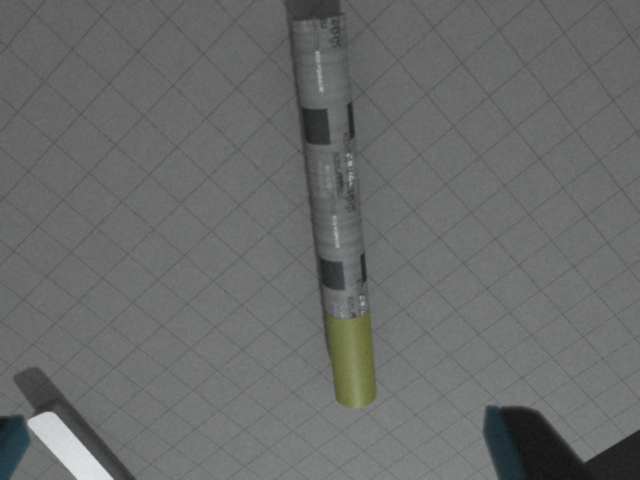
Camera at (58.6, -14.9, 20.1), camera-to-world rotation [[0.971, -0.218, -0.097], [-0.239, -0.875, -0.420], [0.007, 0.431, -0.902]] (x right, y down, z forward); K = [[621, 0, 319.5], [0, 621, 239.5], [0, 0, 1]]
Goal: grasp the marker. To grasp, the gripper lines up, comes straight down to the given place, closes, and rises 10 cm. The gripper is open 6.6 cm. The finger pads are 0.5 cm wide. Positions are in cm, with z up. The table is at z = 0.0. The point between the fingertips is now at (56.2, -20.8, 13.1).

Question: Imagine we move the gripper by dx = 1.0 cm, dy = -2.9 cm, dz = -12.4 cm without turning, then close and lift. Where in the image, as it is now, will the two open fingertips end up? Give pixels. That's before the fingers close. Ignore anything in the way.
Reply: (242, 230) and (435, 226)

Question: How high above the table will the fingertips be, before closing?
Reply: 0.7 cm

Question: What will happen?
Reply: It's held firmly, and lifts cleanly.

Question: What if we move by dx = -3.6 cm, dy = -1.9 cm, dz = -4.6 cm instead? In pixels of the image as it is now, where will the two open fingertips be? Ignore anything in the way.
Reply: (2, 377) and (290, 371)

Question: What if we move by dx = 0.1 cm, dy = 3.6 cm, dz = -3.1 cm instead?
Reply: (14, 133) and (414, 125)
